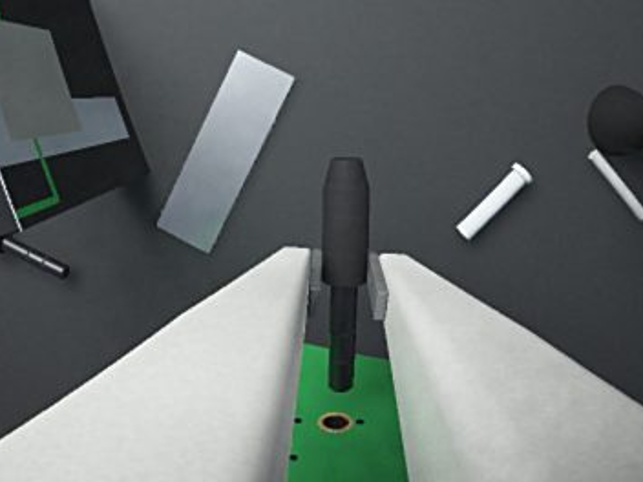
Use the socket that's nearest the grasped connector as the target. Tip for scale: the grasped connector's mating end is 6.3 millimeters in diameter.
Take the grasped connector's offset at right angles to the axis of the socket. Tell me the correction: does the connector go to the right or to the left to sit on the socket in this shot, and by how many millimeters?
To the left, 0.7 millimeters
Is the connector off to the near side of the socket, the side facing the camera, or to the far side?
far
